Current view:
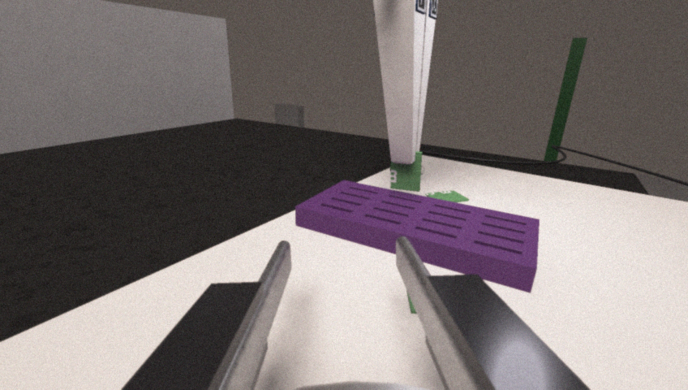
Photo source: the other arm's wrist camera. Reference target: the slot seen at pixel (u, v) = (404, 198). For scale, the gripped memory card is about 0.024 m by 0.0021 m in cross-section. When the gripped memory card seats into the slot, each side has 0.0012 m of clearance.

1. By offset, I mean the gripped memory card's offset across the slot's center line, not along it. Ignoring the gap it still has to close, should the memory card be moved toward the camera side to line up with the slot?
Yes

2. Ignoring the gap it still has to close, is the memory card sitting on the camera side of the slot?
No
